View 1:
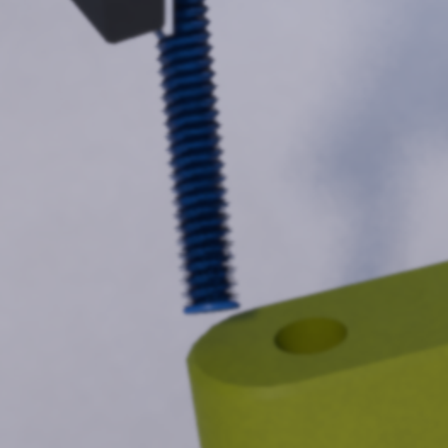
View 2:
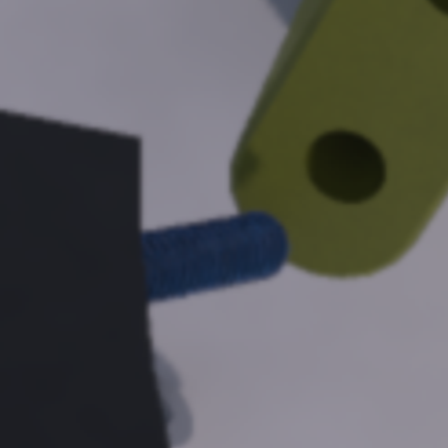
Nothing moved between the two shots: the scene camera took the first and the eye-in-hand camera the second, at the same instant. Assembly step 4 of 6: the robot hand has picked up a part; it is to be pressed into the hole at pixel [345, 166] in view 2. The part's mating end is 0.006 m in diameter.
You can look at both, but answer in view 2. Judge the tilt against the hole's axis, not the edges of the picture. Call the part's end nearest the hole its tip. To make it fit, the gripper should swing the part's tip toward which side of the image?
Left

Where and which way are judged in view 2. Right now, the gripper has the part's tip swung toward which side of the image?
Right

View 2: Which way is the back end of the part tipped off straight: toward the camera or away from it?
The back end is tipped toward the camera.

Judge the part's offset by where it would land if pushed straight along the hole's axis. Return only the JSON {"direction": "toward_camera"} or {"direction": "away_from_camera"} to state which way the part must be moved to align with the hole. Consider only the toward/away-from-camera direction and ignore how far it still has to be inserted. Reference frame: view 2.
{"direction": "toward_camera"}

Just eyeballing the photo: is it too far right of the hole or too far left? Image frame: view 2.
It's too far left.

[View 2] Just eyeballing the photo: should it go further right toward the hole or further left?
It should go further right.
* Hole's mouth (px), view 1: (310, 335)
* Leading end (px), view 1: (212, 311)
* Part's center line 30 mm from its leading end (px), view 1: (180, 14)
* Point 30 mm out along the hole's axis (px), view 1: (272, 61)
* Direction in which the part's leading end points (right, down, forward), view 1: [0.11, 0.98, -0.13]
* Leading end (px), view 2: (263, 244)
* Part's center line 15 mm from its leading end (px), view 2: (160, 264)
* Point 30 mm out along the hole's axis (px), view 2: (274, 378)
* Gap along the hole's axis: 3.7 mm
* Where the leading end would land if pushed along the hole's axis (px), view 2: (272, 221)
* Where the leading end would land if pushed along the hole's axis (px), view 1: (217, 344)

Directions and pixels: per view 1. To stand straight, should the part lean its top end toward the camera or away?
toward

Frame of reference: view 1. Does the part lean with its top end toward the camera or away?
away
